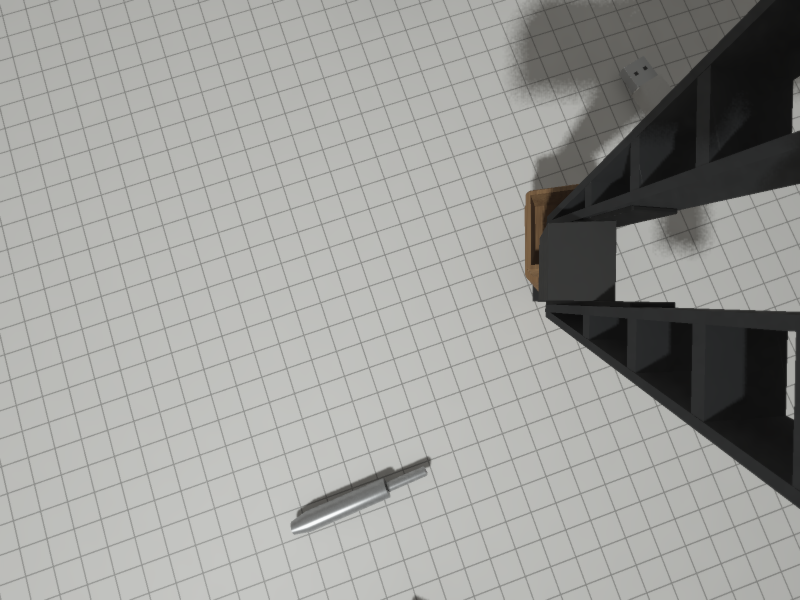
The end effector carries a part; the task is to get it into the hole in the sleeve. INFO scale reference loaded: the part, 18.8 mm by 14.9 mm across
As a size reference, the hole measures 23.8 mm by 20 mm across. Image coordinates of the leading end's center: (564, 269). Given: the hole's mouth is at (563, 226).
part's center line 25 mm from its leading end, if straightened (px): (559, 249)
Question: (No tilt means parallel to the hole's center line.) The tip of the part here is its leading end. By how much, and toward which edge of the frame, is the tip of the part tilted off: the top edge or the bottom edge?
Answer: 7° toward the top edge
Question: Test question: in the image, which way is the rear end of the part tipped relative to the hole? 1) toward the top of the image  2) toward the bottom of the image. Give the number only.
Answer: 2
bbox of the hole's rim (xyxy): [530, 186, 599, 264]
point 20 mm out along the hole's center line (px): (559, 205)
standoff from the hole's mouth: 0.0058 m
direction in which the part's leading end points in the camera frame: [0.27, -0.01, 0.96]
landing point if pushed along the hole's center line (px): (565, 272)
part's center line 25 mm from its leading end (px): (580, 261)
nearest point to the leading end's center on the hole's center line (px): (562, 221)
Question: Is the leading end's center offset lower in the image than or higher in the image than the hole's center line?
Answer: lower
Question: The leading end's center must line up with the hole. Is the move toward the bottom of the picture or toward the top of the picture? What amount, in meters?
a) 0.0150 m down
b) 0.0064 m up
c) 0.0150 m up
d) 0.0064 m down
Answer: c
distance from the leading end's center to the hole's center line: 0.0150 m
